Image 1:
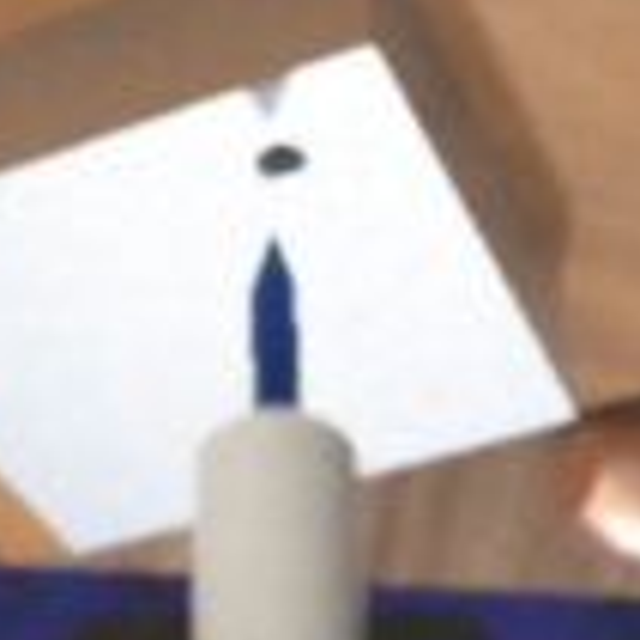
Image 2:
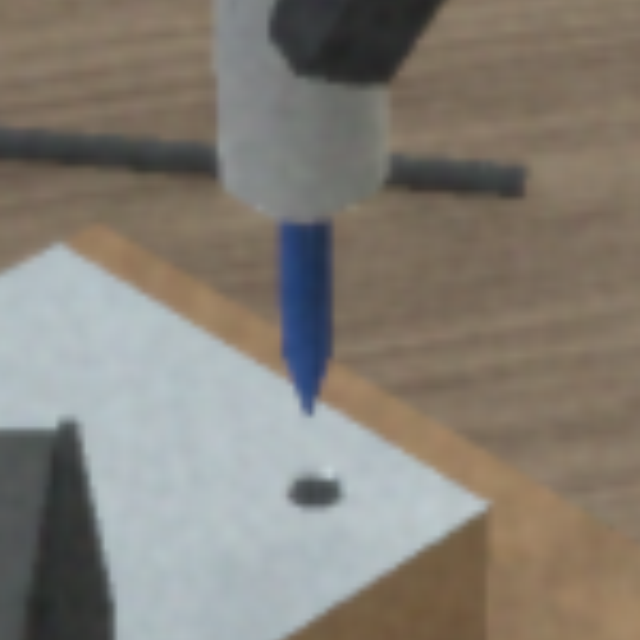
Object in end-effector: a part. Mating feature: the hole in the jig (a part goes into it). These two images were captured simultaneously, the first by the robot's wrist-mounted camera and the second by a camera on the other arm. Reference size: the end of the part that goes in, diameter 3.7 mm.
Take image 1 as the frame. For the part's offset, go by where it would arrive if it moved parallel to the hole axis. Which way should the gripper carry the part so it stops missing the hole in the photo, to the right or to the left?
It should carry it to the right.
